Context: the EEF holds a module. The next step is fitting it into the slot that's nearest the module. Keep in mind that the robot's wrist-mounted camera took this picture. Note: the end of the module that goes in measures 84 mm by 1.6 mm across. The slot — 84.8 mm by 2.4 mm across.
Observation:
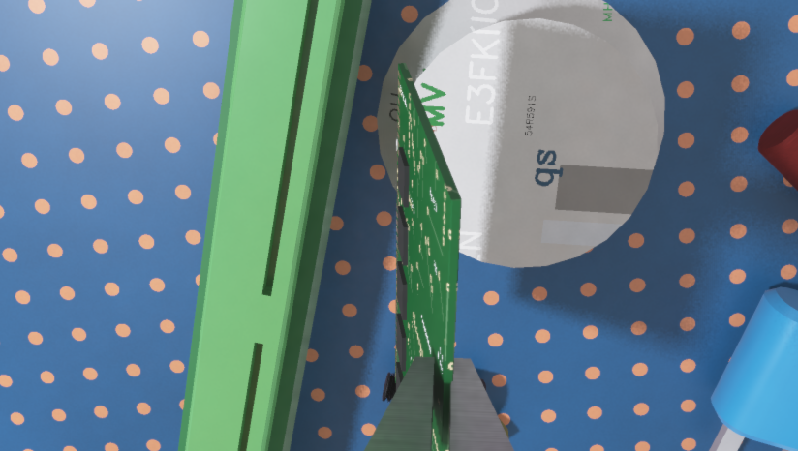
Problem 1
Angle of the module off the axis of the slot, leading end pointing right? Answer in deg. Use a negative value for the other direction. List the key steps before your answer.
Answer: Leading end at [399, 235]
50 mm back along its center line: [432, 360]
If it were straight, that would be at [386, 337]
The difference has a component of 51.9 px right
At about 5.32 px/mm, that's 51.9 / 5.32 = 9.8 mm
Its tail end leans asin(9.8 / 50) = 11° that way, so its leading end points left
So: -11
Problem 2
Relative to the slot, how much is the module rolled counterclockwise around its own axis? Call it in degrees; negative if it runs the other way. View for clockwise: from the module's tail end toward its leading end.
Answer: 11
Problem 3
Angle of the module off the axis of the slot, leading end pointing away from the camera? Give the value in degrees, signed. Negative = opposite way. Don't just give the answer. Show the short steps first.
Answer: Leading end at [399, 235]
50 mm back along its center line: [432, 360]
If it were straight, that would be at [386, 337]
The difference has a component of 11.4 px away from the camera
At about 4.72 px/mm, that's 11.4 / 4.72 = 2.4 mm
Its tail end leans asin(2.4 / 50) = 3° that way, so its leading end points toward the camera
So: -3
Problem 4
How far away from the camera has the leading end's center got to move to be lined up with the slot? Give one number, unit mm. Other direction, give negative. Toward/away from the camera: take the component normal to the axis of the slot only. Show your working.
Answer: Leading end at [399, 235], slot at [290, 142]
Gap along the axis ≈ 13.8 mm
Pushed straight in, it lands at [402, 214]
Its miss has a component of 34.0 px away from the camera
Scale that way ≈ 3.82 px/mm
Offset = 34.0 / 3.82 = 8.9 mm
So: -8.9
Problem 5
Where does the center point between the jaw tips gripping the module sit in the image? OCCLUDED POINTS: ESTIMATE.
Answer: [442, 378]
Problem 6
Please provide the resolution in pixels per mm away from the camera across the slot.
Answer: 3.9
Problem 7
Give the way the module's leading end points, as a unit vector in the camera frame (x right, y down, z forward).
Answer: [-0.12, -0.47, 0.87]
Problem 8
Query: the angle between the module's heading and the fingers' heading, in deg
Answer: 11 degrees
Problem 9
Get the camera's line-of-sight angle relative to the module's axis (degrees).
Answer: 29 degrees
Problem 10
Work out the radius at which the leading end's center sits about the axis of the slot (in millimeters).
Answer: 32.7 mm
